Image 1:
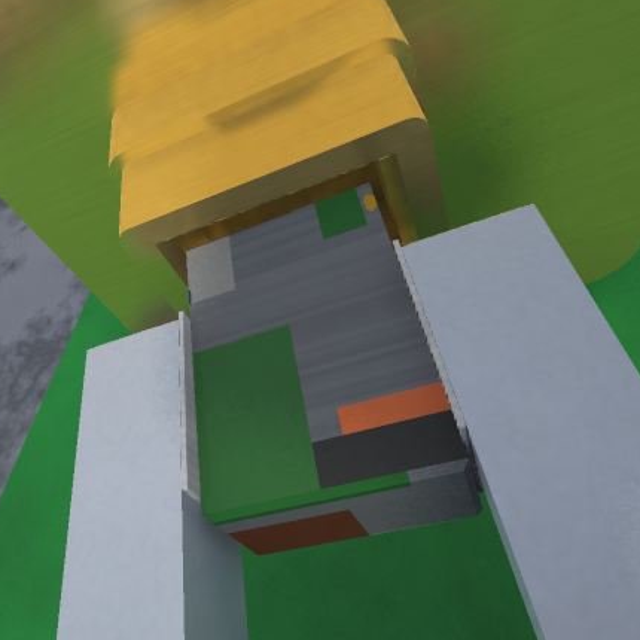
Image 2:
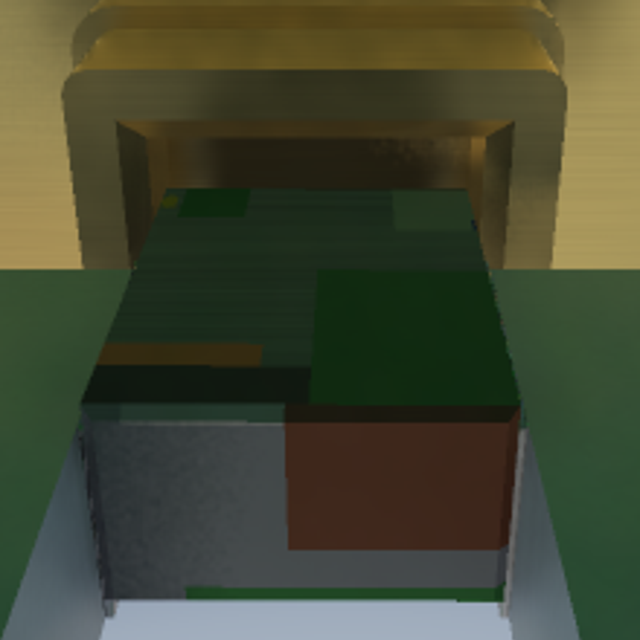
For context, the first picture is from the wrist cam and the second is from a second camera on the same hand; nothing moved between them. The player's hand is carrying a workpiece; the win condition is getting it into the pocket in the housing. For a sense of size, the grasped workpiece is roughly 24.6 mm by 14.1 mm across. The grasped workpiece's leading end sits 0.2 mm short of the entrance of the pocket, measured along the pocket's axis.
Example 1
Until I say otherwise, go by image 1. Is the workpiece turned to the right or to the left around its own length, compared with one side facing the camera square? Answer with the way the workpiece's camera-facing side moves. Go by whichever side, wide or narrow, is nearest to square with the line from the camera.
left
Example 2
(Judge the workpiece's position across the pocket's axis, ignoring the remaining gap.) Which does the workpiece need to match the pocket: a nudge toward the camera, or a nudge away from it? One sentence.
It needs a nudge away from the camera.
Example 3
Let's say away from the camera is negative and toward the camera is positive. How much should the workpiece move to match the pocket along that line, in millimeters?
-1.6 mm
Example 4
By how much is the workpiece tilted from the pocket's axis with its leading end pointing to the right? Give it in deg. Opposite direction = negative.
0
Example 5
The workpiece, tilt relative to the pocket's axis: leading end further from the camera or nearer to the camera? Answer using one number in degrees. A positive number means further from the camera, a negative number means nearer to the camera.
0
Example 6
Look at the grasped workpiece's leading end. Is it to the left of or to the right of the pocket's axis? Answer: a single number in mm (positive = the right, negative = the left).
-0.4
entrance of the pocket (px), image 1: [293, 254]
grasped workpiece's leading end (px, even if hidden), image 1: [289, 248]
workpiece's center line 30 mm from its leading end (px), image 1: [332, 453]
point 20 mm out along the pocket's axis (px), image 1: [319, 377]
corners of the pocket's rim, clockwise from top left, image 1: [174, 248], [382, 171], [408, 259], [225, 318]
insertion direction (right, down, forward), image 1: [-0.04, -0.78, 0.63]
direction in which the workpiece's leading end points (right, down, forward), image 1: [-0.04, -0.78, 0.63]
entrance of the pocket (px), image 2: [316, 245]
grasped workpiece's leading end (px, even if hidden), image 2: [317, 263]
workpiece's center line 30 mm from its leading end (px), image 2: [306, 451]
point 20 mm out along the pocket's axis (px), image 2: [310, 355]
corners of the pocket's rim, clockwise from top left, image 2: [142, 144], [488, 144], [476, 336], [159, 336]
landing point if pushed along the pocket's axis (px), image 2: [318, 262]
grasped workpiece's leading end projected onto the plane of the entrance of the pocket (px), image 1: [289, 247]
